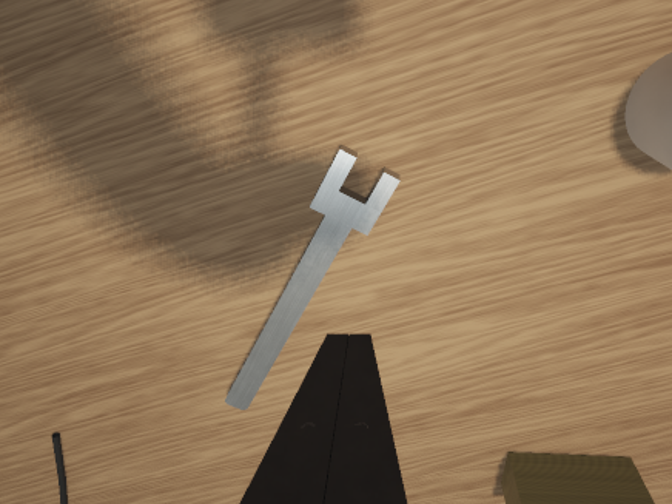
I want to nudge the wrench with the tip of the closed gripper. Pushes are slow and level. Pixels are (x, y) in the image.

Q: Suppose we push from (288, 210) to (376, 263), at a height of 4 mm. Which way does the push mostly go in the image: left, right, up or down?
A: right

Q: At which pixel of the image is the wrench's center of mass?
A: (301, 285)

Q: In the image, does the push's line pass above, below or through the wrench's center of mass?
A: Above it

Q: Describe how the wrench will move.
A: It slides, and turns clockwise by about 25° (seen from above).
